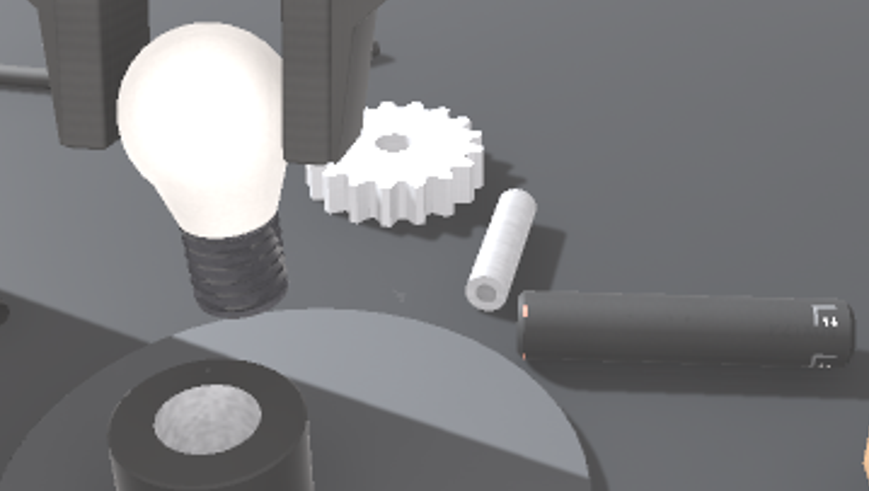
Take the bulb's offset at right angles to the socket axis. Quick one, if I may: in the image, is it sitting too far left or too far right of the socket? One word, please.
right
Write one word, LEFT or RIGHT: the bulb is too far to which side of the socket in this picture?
RIGHT
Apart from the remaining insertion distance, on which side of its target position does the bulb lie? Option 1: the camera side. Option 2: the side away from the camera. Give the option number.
2
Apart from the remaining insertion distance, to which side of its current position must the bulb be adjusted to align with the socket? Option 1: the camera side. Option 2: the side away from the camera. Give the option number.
1
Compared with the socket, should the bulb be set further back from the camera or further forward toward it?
Further forward
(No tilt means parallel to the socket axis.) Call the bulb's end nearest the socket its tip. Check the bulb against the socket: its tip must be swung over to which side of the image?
Left
